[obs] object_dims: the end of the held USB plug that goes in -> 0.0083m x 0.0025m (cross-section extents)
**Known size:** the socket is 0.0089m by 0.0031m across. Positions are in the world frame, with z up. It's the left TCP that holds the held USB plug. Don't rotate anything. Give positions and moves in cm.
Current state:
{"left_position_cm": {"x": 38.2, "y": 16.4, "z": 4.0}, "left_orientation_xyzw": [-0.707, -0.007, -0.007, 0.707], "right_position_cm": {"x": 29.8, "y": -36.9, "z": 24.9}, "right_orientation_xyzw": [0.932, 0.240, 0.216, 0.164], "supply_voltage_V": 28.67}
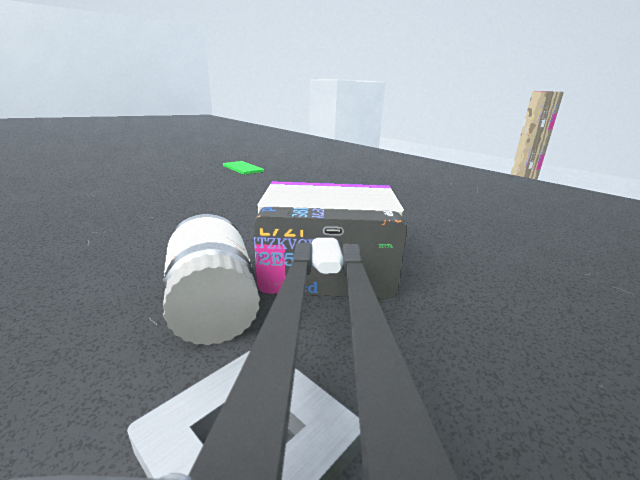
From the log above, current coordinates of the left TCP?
{"x": 38.2, "y": 16.4, "z": 4.0}

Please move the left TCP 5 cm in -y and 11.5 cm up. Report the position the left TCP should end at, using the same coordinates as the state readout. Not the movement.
{"x": 38.2, "y": 11.4, "z": 15.5}
